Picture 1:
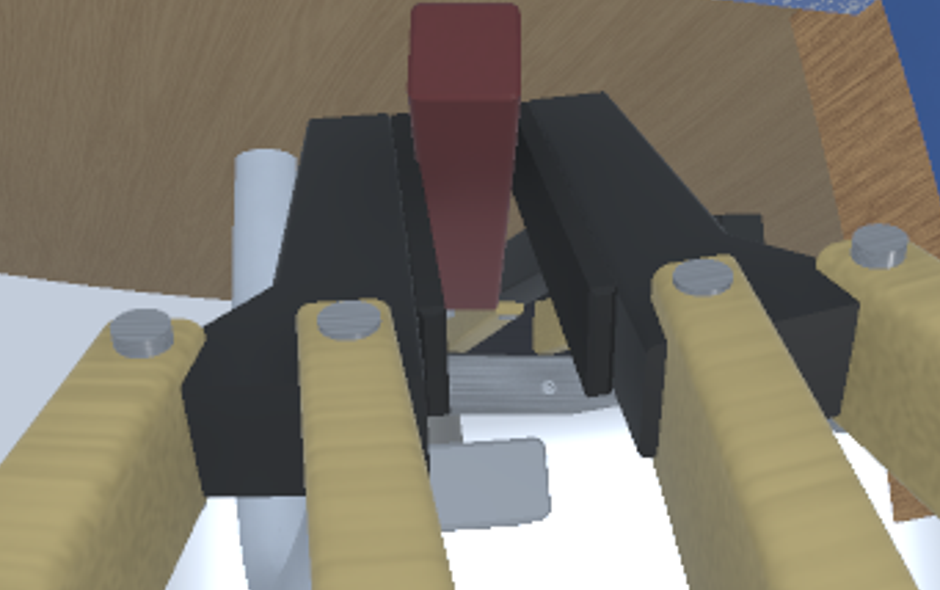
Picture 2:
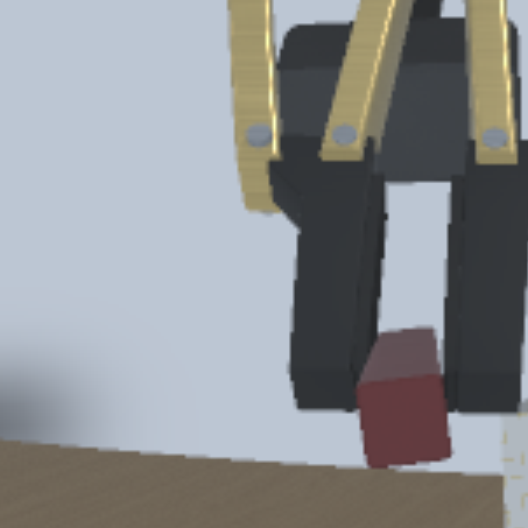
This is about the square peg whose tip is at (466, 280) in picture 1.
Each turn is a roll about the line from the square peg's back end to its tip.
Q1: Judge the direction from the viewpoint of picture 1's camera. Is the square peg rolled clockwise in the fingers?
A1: yes
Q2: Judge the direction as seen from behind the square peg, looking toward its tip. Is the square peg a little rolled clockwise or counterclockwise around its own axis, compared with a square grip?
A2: clockwise
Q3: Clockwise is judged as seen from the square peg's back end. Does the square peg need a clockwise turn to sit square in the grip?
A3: no
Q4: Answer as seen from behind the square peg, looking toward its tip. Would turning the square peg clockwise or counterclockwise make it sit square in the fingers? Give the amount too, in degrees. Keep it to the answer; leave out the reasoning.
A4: 8° counterclockwise
